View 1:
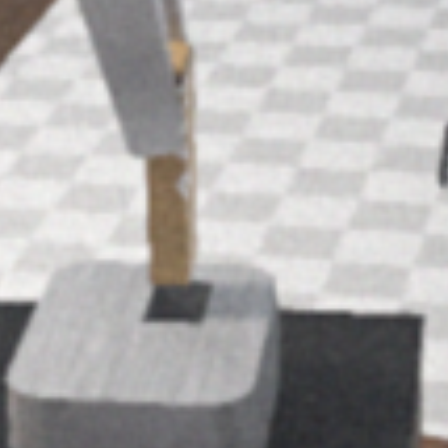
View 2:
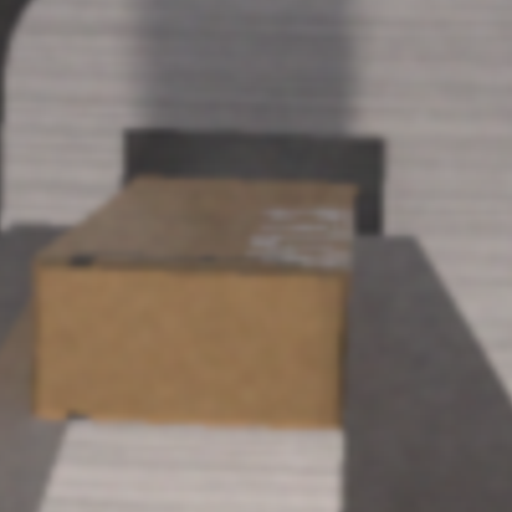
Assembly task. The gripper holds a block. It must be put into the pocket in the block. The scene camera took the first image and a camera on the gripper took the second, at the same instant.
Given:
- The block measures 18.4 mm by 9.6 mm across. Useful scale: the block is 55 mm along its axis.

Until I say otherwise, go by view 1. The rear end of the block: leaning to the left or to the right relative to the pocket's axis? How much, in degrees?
0 deg
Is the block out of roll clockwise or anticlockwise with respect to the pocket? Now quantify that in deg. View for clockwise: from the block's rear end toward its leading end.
anticlockwise, 1 deg
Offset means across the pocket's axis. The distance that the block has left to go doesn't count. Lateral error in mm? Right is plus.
-0.9 mm
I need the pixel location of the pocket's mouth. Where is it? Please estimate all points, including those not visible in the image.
(178, 301)
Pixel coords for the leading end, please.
(173, 269)
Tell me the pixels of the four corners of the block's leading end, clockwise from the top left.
(161, 253), (195, 254), (187, 284), (151, 283)
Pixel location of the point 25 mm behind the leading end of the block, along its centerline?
(171, 173)
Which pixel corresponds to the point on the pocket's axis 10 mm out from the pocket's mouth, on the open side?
(177, 264)
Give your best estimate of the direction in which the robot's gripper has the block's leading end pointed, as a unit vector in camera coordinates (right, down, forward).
[0.07, 0.89, 0.45]
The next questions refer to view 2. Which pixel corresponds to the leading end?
(244, 236)
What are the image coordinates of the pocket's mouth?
(251, 214)
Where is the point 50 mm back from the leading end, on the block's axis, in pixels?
(195, 332)
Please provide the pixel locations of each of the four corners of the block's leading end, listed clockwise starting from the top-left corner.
(144, 182), (348, 189), (345, 289), (142, 282)
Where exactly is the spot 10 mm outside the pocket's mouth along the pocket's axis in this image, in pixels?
(244, 227)
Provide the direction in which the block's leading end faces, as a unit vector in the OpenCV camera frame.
[0.12, -0.01, 0.99]
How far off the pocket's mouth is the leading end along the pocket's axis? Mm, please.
8.7 mm
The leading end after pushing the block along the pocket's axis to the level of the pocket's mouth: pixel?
(250, 224)
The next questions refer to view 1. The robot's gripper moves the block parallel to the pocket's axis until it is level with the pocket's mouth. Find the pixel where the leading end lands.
(174, 301)
